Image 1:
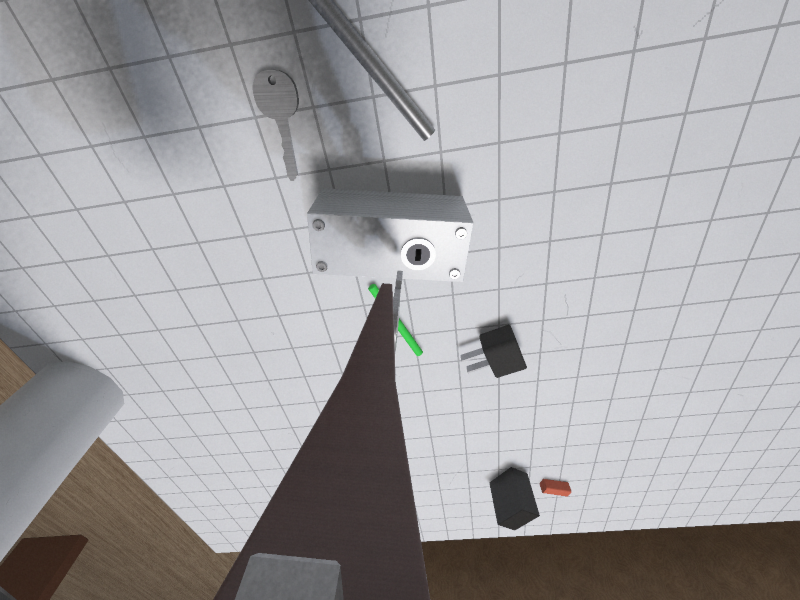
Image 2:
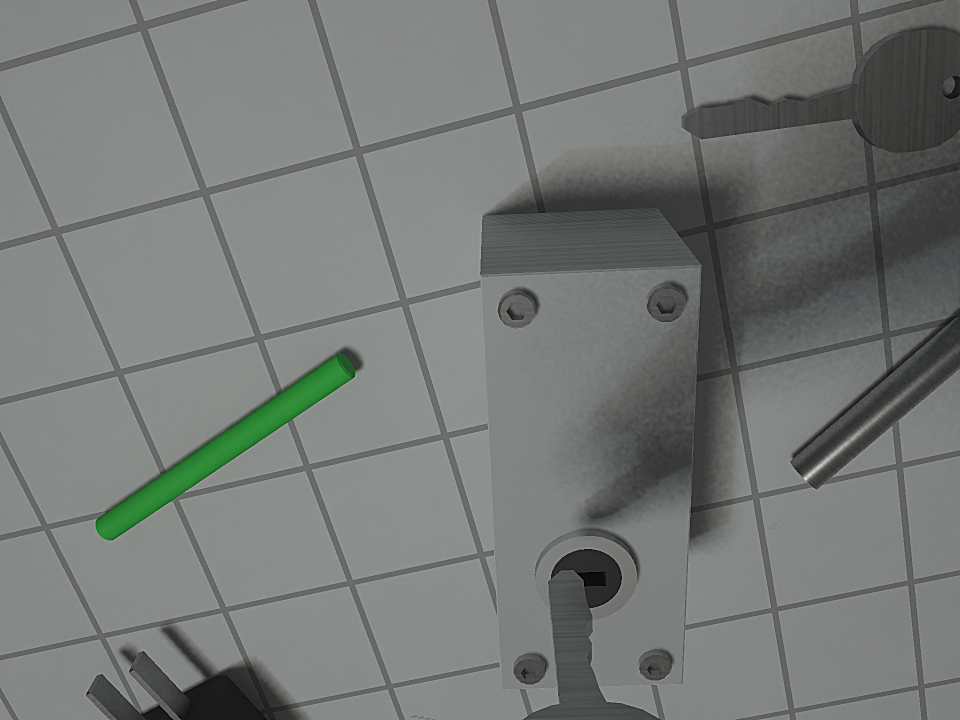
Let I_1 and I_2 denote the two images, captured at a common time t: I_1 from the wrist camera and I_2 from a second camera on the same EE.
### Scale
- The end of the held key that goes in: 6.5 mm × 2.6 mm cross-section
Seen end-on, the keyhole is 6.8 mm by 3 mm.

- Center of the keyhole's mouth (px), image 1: [418, 254]
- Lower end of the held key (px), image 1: [400, 272]
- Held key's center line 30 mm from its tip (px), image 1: [395, 307]
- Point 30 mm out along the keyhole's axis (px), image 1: [420, 285]
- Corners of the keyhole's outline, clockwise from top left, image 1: [415, 248], [421, 249], [420, 261], [414, 260]
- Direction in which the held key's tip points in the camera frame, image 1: [0.07, -0.56, 0.83]
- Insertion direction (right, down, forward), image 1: [0.01, -0.56, 0.83]
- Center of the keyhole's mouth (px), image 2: [586, 579]
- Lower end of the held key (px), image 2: [567, 577]
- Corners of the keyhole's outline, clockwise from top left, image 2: [566, 572], [605, 571], [605, 585], [566, 586]
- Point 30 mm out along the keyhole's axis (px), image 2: [606, 703]
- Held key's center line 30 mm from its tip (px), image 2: [585, 706]
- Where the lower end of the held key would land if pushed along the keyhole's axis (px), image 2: [562, 536]
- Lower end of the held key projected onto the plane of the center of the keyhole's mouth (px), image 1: [400, 261]

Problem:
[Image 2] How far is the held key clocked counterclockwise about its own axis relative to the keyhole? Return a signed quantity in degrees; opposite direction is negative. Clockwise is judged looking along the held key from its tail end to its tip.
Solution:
0

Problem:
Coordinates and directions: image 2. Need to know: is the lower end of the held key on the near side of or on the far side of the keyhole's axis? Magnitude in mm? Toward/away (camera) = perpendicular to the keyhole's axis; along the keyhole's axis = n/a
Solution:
Near side, 9.3 mm

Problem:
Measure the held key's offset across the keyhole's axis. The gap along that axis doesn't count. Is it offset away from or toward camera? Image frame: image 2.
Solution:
Toward

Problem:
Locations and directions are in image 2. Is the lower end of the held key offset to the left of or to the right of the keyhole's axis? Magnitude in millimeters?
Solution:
Left, 3.1 mm

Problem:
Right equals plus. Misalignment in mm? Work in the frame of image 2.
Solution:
-3.1 mm

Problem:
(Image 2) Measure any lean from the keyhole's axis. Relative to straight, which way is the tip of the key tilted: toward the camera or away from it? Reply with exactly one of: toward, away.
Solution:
away

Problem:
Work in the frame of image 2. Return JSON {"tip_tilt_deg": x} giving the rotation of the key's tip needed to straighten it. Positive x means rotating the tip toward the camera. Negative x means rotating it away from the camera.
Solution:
{"tip_tilt_deg": 3}

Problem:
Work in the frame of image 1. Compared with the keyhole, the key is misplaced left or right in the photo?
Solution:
Left
